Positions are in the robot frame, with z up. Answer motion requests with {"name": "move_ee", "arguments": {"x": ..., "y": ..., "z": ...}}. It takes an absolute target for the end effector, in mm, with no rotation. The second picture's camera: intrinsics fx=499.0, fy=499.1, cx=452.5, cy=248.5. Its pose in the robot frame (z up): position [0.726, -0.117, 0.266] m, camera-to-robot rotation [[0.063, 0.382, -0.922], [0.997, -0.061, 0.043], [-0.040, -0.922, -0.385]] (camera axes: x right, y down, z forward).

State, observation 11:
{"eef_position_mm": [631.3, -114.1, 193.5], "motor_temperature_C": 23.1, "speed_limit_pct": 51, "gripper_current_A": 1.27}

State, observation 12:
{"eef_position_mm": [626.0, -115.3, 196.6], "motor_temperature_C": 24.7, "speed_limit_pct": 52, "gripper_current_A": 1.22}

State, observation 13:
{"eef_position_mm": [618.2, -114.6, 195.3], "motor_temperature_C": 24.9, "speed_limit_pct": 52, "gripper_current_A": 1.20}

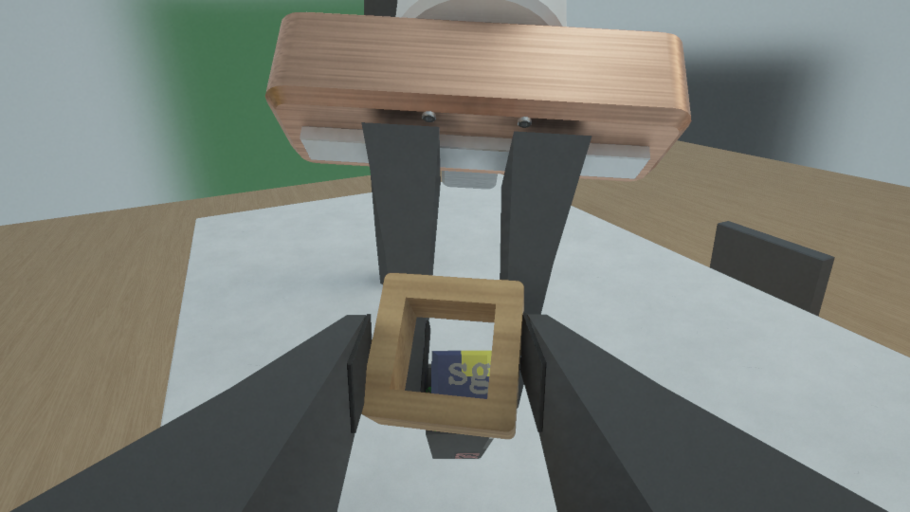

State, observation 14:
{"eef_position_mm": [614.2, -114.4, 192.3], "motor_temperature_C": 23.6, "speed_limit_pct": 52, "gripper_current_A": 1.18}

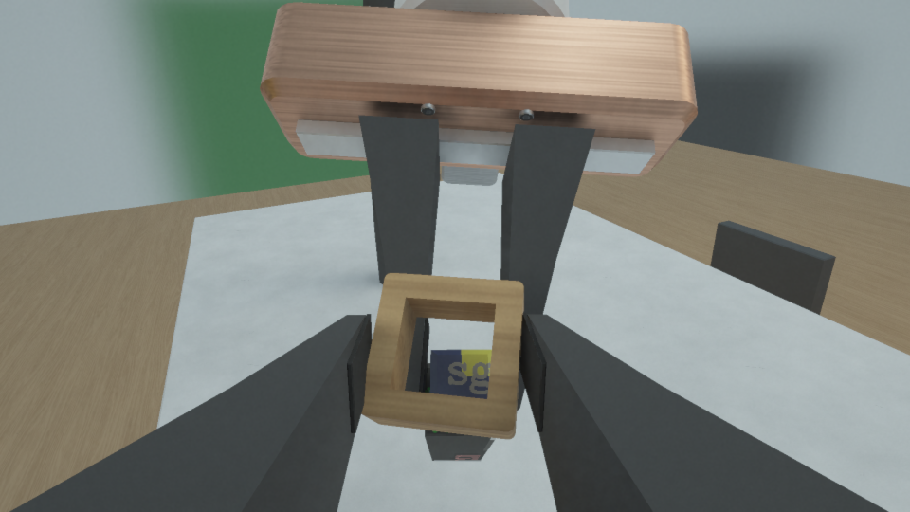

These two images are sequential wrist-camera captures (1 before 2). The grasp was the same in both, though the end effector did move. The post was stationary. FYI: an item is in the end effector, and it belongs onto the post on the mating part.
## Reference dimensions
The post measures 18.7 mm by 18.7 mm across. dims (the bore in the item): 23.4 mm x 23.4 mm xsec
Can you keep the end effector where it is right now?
{"name": "move_ee", "arguments": {"x": 614.2, "y": -114.4, "z": 192.3}}
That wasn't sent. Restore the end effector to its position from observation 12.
{"name": "move_ee", "arguments": {"x": 626.0, "y": -115.3, "z": 196.6}}
